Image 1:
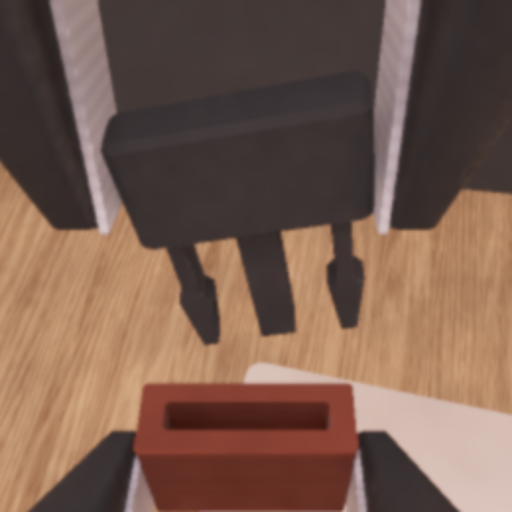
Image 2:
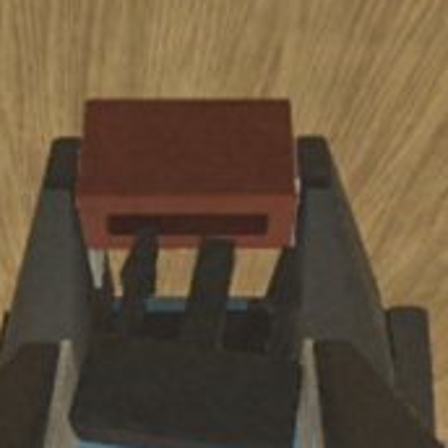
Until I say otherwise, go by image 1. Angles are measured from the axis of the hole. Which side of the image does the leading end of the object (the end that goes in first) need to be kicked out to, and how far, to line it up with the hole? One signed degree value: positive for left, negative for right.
10°

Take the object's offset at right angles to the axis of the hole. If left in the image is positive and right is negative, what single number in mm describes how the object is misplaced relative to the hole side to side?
-6.8 mm

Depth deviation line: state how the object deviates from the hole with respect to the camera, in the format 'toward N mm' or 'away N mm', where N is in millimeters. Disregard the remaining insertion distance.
away 11.0 mm

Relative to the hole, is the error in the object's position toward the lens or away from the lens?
Away from the lens
